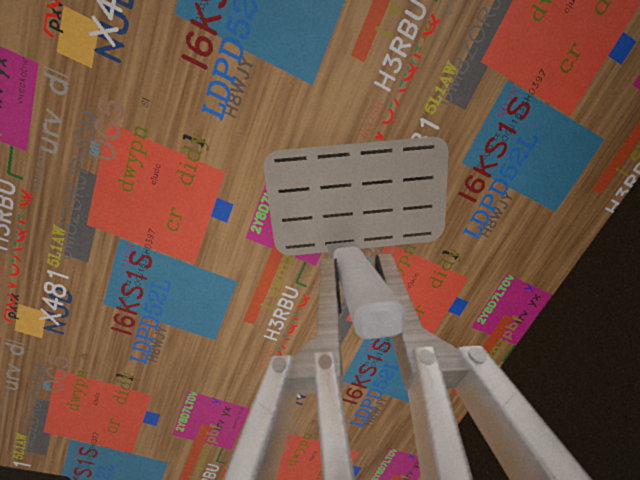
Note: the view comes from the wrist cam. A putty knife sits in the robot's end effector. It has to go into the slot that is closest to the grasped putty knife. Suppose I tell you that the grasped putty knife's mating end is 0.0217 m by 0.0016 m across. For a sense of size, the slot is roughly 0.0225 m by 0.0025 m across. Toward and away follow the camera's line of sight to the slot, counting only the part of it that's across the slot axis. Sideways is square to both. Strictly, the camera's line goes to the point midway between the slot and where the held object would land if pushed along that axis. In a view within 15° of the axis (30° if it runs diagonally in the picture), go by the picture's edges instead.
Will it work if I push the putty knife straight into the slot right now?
Yes. It's lined up and straight, so guide it straight in.

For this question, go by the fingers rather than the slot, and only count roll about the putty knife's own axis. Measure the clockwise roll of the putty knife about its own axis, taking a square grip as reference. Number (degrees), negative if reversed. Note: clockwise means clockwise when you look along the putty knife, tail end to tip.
1

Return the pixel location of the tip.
x=340, y=243

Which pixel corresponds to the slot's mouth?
x=339, y=242

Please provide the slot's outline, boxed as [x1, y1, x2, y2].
[324, 239, 354, 245]

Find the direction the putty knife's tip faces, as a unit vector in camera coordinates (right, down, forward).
[-0.05, -0.25, 0.97]

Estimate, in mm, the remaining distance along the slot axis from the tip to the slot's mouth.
Hard to tell from this far: probably 0 to 17 mm. A closer look would help.

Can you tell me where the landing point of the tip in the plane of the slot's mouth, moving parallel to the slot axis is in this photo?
x=339, y=242

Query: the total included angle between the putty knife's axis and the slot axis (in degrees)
0
